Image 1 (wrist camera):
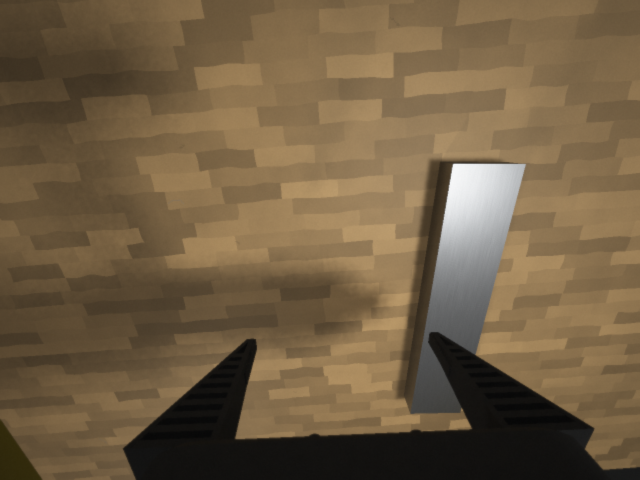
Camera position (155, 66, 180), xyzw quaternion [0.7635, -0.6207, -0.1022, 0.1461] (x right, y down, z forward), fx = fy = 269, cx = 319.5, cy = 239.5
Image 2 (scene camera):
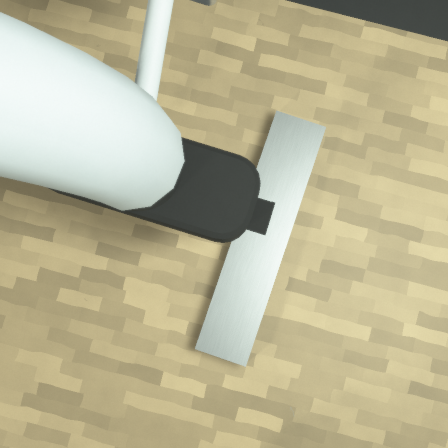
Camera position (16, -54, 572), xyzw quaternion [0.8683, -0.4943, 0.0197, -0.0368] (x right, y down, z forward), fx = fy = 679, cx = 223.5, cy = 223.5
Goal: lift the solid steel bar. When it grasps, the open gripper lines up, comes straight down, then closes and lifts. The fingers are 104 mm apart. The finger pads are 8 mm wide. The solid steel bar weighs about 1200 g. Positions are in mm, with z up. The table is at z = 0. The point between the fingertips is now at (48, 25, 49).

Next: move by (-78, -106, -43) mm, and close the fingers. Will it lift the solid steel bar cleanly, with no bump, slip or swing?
No.

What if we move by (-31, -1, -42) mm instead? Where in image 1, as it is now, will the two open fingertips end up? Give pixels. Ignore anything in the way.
(263, 337) and (395, 332)

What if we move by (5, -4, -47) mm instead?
(274, 295) and (410, 291)

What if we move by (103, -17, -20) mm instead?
(319, 173) and (508, 168)

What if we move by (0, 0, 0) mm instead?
(256, 343) and (428, 337)
